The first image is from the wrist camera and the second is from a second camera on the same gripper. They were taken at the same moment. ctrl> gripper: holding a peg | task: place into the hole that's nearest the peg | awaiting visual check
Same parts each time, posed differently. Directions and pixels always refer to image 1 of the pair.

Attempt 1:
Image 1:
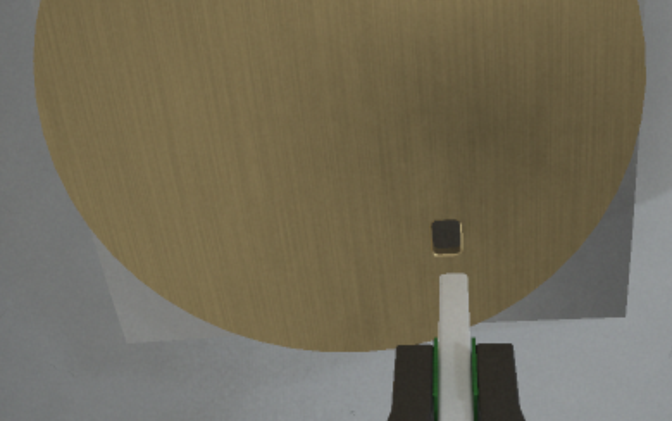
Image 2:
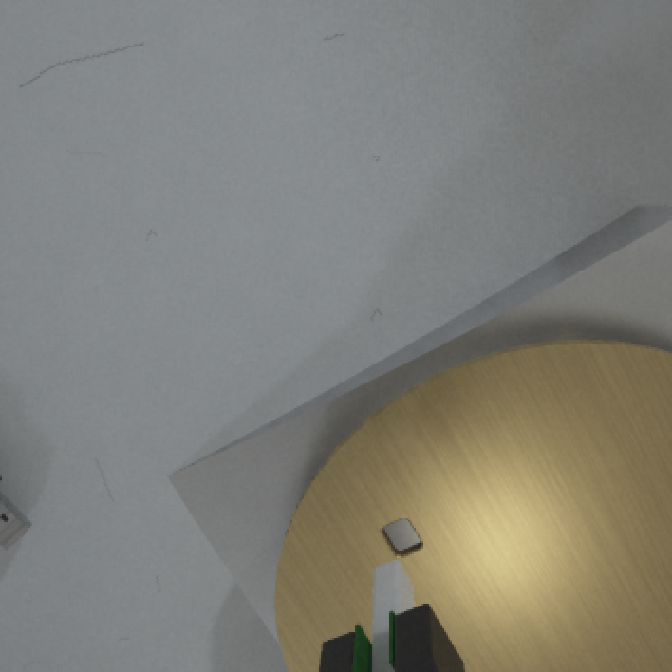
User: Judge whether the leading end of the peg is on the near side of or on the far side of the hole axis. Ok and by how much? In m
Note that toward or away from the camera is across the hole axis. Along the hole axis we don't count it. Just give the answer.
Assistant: 0.0016 m to the far side
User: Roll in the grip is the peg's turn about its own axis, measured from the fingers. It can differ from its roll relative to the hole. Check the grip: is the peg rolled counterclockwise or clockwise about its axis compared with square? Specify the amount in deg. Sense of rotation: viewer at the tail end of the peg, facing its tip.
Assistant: 0.0 degrees
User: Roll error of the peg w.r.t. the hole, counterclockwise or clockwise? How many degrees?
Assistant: 2.0 degrees clockwise
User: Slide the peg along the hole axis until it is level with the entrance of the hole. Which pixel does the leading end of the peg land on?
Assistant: (452, 244)

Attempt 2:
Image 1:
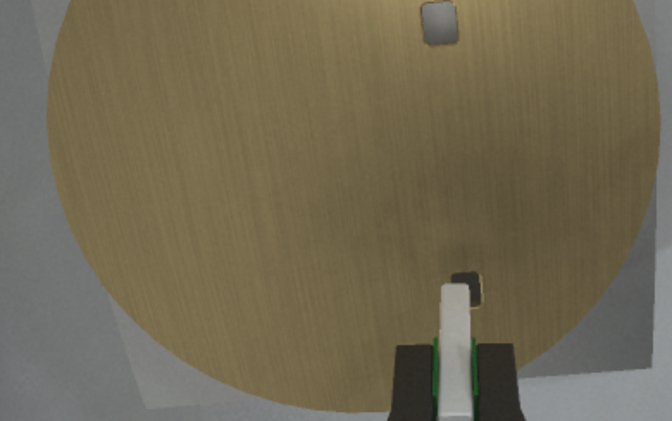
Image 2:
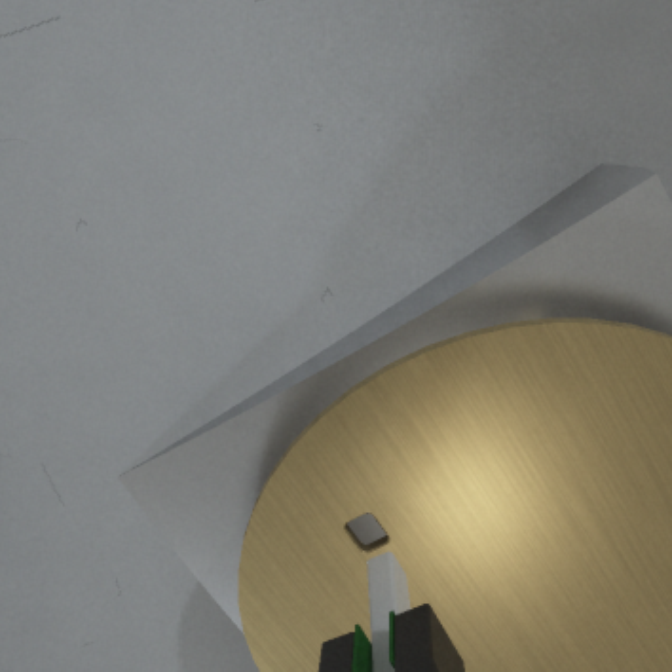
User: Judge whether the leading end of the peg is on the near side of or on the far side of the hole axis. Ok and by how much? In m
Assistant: 0.0032 m to the near side
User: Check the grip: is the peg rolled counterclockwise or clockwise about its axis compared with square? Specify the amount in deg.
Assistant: 0.0 degrees
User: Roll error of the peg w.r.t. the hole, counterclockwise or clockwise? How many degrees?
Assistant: 4.6 degrees clockwise
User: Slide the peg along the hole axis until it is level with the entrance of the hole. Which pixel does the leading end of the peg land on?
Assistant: (455, 277)

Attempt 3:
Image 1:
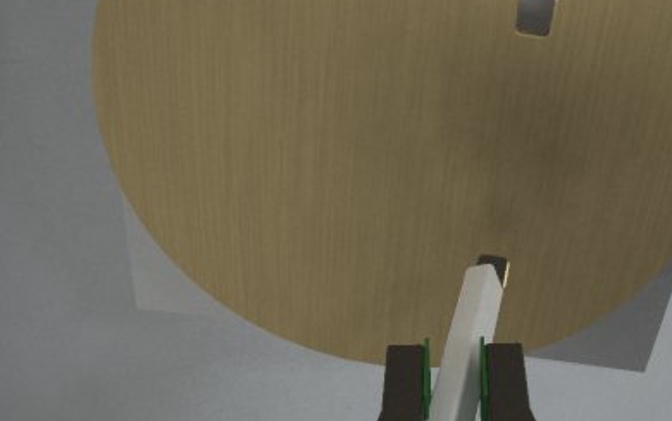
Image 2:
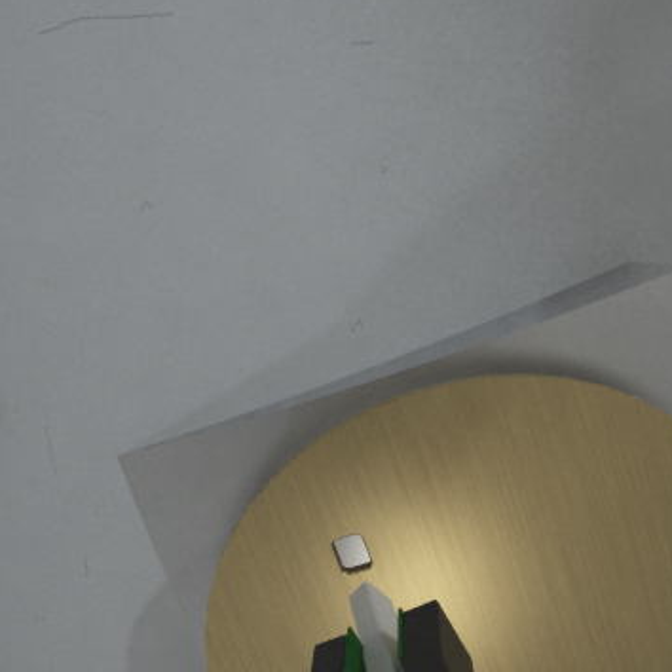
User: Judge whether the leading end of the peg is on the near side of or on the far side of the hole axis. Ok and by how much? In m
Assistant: 0.0060 m to the near side
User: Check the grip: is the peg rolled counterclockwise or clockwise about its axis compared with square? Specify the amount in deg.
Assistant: 19.2 degrees counterclockwise
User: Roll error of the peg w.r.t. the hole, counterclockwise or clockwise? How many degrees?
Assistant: 26.3 degrees counterclockwise
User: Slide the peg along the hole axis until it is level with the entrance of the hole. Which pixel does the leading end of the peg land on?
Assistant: (487, 249)

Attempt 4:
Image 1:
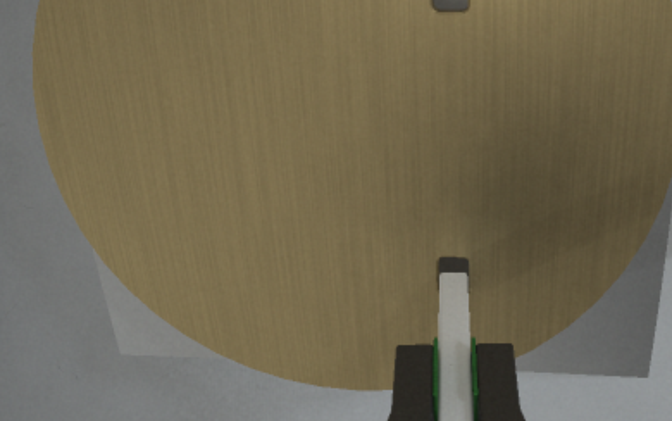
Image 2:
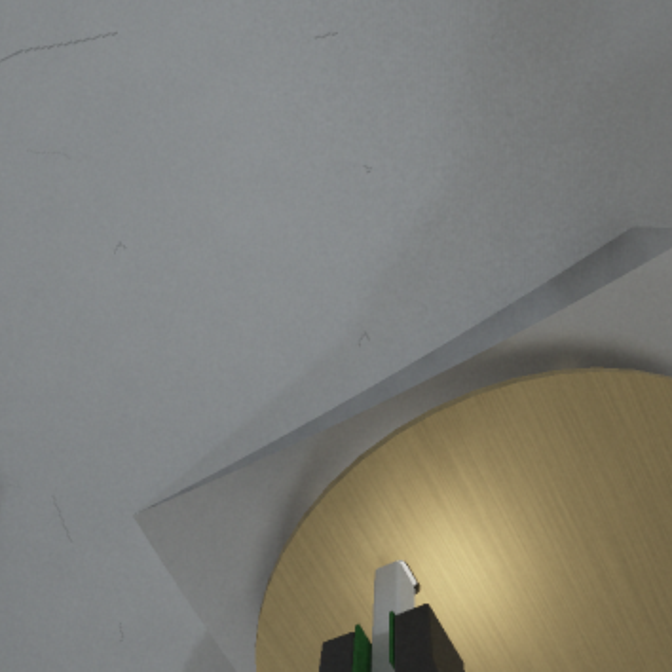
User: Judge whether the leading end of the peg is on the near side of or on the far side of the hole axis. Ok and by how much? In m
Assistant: 0.0017 m to the far side
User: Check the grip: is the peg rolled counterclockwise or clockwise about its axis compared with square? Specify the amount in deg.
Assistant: 0.0 degrees
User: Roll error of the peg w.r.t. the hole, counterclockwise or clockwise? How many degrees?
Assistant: 0.0 degrees
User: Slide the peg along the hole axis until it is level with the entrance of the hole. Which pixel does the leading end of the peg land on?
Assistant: (454, 284)
